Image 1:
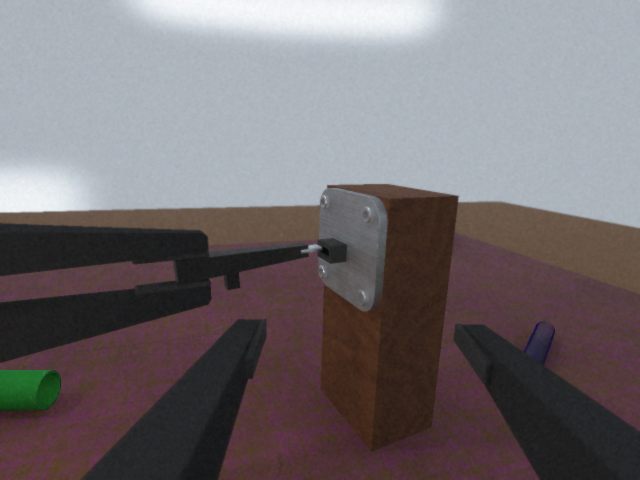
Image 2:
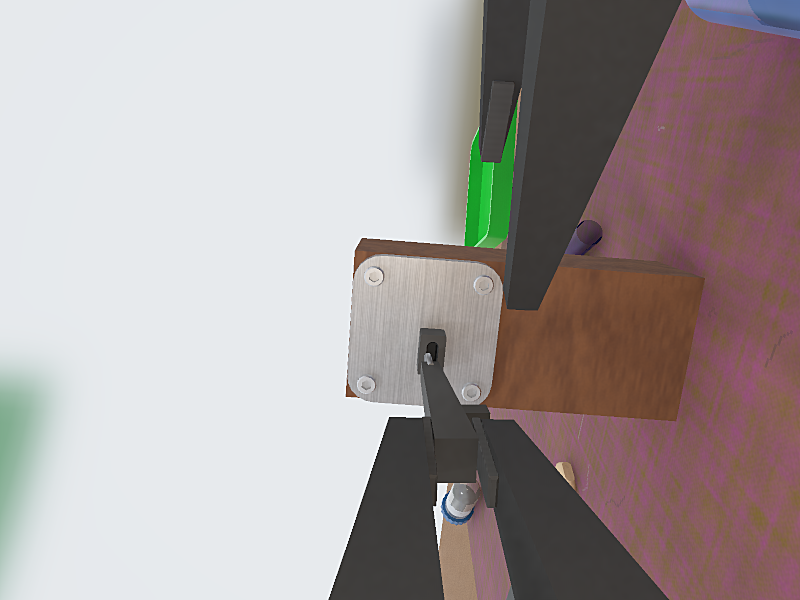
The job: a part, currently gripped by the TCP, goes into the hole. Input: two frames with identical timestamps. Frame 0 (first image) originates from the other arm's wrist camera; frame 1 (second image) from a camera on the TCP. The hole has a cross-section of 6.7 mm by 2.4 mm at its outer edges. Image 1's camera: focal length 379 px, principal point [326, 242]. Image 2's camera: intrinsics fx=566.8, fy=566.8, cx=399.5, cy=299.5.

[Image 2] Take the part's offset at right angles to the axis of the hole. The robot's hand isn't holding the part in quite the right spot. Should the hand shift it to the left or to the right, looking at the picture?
It should shift it to the right.
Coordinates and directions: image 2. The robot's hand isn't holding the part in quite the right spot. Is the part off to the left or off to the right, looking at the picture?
It's off to the left.
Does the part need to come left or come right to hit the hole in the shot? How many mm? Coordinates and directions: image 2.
Right, 1.5 mm
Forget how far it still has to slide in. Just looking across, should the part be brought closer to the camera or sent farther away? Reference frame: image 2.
closer
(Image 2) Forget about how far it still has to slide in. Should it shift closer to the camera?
Yes
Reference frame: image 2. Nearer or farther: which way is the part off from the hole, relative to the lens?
Farther
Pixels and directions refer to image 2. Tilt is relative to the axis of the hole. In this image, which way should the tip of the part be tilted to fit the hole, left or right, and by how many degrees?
Right, 3 degrees
